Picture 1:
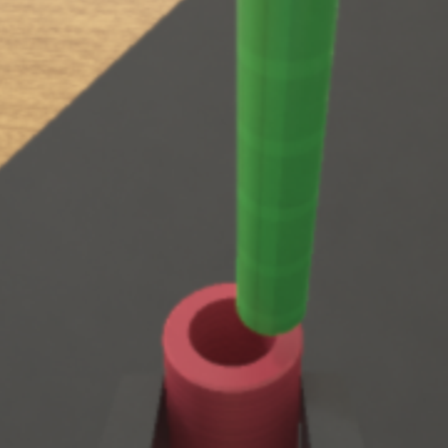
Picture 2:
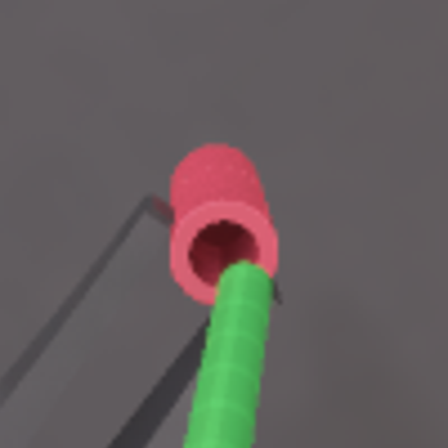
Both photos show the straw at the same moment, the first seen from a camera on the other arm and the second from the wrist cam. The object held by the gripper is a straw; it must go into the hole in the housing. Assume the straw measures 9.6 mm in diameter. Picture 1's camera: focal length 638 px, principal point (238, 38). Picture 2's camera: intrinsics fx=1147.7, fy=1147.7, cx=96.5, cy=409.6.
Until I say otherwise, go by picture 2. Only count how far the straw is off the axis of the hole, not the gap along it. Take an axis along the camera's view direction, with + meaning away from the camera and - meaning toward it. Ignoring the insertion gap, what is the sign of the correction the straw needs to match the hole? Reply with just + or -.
-
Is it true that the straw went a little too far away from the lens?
Yes
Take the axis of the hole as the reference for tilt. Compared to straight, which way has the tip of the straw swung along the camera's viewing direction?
Toward the camera
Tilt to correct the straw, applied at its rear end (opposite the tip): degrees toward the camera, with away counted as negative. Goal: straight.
10.4°
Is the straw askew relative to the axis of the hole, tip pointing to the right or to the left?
Right
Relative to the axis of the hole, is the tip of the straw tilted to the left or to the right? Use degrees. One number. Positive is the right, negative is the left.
9.3
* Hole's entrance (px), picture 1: (232, 330)
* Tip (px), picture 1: (271, 302)
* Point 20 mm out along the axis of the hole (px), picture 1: (231, 212)
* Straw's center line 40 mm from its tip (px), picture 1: (284, 71)
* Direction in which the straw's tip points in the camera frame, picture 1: [0.00, 0.83, 0.56]
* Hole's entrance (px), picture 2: (223, 254)
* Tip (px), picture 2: (245, 286)
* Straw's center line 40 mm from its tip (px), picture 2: (223, 415)
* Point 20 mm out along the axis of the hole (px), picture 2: (228, 287)
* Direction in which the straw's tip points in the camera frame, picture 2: [0.19, -0.57, 0.80]
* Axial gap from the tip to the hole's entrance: 6.1 mm
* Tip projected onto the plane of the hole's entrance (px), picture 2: (243, 276)
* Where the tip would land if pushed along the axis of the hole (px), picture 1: (270, 337)
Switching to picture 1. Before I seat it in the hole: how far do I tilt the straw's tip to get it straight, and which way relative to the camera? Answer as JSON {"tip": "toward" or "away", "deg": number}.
{"tip": "toward", "deg": 13.9}
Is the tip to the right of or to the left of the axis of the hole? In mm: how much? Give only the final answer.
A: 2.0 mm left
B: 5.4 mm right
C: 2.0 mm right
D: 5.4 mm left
B
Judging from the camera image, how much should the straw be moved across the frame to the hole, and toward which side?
5.4 mm toward the left
